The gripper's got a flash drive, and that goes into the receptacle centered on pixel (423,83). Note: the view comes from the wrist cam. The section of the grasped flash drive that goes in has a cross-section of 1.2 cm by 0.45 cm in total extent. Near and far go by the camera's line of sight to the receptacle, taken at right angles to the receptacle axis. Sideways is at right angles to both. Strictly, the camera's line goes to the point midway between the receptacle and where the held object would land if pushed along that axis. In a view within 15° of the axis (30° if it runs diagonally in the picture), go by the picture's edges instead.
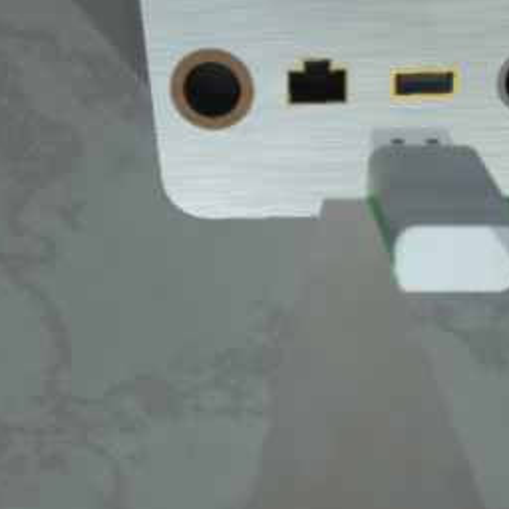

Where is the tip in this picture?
(407, 140)

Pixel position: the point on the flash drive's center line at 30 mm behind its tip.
(448, 236)

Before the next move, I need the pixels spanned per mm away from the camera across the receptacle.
4.5

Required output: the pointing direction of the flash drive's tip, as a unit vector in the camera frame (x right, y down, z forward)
[0.00, -0.48, 0.88]

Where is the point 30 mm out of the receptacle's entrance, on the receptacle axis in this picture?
(451, 137)

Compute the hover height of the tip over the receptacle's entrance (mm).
41 mm

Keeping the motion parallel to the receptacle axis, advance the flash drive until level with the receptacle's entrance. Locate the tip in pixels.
(380, 66)

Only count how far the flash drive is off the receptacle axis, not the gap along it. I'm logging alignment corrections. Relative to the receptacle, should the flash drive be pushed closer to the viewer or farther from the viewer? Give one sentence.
It should be pushed farther from the viewer.

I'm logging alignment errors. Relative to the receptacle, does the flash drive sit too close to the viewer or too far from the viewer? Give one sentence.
It sits too close to the viewer.

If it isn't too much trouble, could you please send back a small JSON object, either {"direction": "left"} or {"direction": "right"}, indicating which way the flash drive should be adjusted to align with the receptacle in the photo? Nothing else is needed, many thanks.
{"direction": "right"}

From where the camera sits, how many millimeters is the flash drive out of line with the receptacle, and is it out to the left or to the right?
7 mm, to the left
